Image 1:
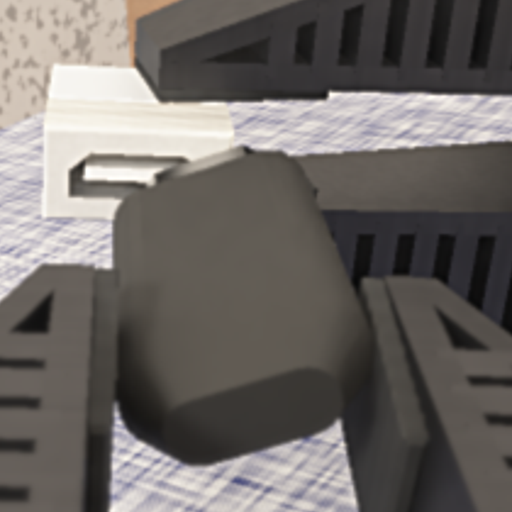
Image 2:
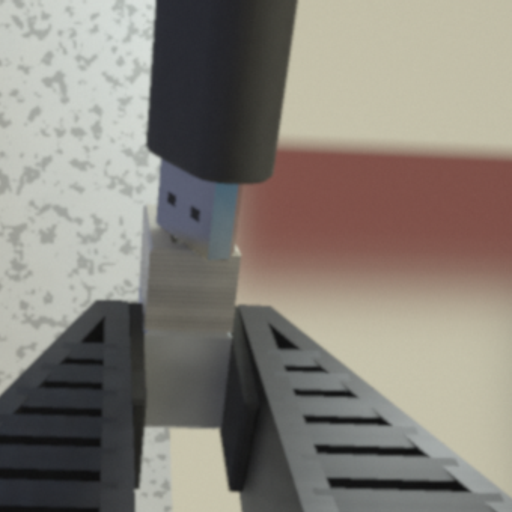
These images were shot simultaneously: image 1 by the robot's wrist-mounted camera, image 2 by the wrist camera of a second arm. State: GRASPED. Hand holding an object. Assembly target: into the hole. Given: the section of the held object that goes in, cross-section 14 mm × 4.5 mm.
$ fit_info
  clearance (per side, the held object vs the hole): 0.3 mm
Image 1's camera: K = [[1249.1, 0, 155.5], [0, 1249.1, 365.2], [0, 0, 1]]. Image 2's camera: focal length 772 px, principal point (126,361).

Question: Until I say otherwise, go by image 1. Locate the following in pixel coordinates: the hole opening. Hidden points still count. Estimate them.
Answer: (137,177)
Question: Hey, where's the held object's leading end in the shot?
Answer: (203,177)
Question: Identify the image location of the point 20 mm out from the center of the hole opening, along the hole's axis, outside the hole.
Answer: (140,254)
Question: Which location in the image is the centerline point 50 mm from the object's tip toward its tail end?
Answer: (252,416)
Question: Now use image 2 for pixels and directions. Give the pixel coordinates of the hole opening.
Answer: (188,225)
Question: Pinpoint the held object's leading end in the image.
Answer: (197,241)
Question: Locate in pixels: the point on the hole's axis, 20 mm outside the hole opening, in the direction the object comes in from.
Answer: (202,54)
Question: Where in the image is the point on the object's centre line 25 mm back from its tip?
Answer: (221,6)
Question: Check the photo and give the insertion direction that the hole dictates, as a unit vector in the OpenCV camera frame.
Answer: [-0.04, 0.90, 0.44]
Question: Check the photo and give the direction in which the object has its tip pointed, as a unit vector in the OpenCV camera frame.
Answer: [-0.06, 0.89, 0.45]
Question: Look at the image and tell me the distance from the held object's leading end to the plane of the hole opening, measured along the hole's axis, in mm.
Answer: 0.2 mm
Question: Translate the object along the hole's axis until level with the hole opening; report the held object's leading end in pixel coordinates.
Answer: (196,243)
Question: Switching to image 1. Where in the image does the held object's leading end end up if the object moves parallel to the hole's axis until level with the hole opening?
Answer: (203,176)
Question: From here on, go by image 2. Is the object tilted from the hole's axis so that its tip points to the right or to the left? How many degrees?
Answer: left, 1°
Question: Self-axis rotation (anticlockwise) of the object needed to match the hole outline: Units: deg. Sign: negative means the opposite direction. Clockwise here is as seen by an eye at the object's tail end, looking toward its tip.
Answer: -21
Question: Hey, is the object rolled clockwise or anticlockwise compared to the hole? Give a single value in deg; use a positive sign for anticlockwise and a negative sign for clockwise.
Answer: 21
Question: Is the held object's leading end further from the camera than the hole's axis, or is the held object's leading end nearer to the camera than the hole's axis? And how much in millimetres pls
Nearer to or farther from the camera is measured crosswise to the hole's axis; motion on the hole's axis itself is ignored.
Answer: nearer, 7.0 mm
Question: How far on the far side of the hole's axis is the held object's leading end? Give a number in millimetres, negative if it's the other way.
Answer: -7.0
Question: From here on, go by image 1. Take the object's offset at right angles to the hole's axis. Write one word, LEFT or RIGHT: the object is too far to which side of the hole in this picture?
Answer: RIGHT
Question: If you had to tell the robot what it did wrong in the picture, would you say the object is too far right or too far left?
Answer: I'd say it's too far right.
